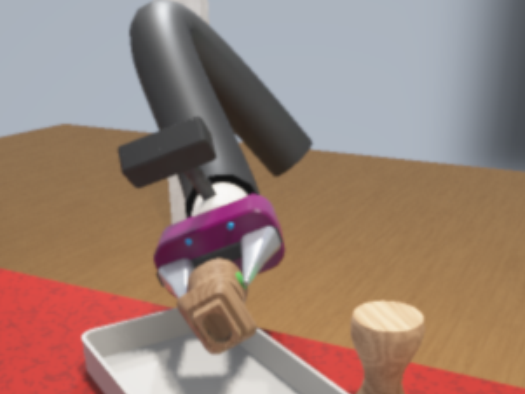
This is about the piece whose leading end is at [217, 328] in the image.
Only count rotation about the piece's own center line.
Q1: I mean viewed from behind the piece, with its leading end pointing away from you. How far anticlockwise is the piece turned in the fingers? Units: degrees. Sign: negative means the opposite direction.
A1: -9
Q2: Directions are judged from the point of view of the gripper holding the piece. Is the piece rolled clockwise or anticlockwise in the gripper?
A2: Clockwise
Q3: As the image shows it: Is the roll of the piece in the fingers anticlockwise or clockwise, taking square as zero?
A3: Anticlockwise
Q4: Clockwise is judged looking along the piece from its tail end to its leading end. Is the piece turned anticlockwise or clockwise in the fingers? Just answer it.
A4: Clockwise
